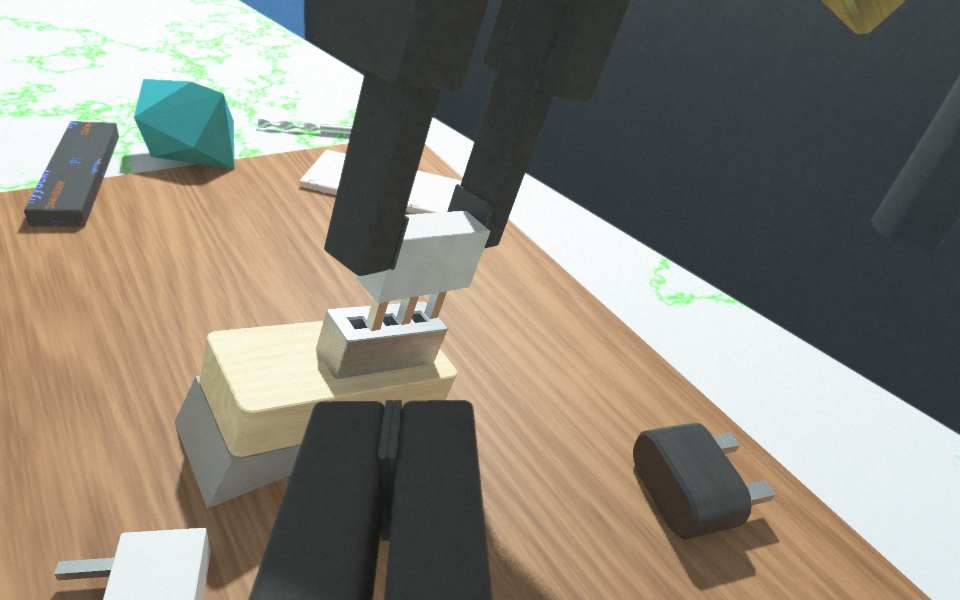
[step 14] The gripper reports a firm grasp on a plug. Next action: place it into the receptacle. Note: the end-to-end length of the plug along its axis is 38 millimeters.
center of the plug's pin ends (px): (402, 321)
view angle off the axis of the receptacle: 56°
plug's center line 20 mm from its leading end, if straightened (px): (420, 272)

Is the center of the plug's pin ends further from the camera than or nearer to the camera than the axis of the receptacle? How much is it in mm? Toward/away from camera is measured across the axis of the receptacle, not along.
nearer, 6 mm

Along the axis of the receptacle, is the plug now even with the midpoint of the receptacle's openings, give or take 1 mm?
no

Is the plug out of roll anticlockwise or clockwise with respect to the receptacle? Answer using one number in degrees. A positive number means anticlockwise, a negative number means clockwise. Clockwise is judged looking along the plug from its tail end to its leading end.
+5

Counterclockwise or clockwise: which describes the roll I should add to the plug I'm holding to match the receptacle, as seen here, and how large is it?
Clockwise, 5°.
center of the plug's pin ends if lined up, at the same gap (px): (393, 307)
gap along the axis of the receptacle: 5 mm

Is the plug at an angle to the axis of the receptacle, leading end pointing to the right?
yes

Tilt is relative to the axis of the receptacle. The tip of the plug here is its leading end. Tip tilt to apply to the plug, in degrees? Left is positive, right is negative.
+2°

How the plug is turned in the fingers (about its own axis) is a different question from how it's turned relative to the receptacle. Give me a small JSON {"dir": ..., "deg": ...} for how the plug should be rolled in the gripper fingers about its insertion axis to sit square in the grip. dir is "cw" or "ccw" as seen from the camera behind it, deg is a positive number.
{"dir": "ccw", "deg": 9}
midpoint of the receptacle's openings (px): (389, 319)
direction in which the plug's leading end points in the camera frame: [-0.31, 0.80, 0.51]
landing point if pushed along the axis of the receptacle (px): (398, 333)
